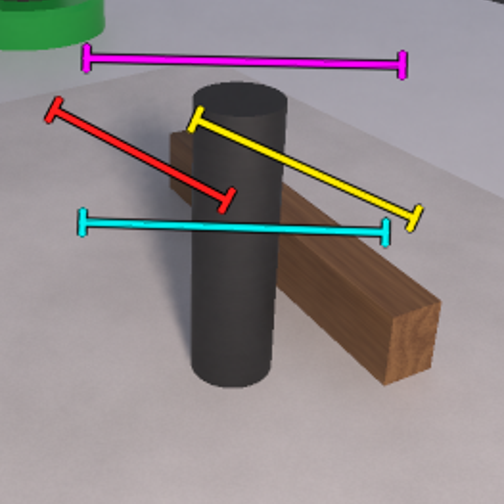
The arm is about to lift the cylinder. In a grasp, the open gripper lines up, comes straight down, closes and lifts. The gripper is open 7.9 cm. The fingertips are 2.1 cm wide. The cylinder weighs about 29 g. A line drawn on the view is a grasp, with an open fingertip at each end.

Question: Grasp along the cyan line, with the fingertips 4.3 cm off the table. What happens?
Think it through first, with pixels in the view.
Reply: Open fingertips: [82, 222] and [385, 232]
Way in: clear.
The fingers overlap it by 3.6 cm from their tips.
Width at the pads: 2.2 cm
Once gripped, the pads press on it head-on.
Weight: about 29 g
Center of mass: [235, 240], 0.1 cm horizontally from the middle of where it's gripped
The pads can hold that.
Answer: It's held firmly, and lifts cleanly.
